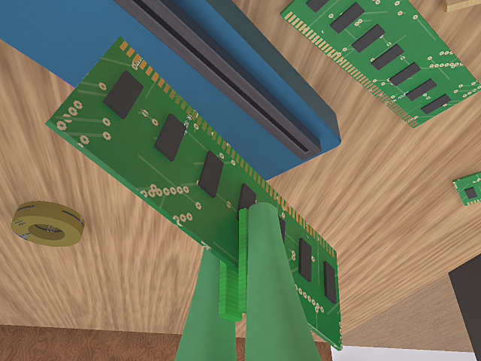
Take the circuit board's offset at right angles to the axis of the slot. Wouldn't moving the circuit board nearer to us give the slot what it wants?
No

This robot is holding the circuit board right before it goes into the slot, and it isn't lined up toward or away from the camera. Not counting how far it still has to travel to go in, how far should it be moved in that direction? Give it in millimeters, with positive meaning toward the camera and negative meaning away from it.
-10.6 mm

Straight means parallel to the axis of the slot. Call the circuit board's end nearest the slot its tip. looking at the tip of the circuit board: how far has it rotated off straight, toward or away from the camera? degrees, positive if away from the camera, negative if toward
+11°

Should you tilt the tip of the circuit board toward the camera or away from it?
toward

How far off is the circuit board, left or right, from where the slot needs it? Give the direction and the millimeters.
3.4 mm right

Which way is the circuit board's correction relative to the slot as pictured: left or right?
Left

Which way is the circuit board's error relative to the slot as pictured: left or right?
Right

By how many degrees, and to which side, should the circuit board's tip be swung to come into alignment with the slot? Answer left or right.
7 degrees, left

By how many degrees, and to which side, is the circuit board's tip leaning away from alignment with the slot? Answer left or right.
7 degrees, right
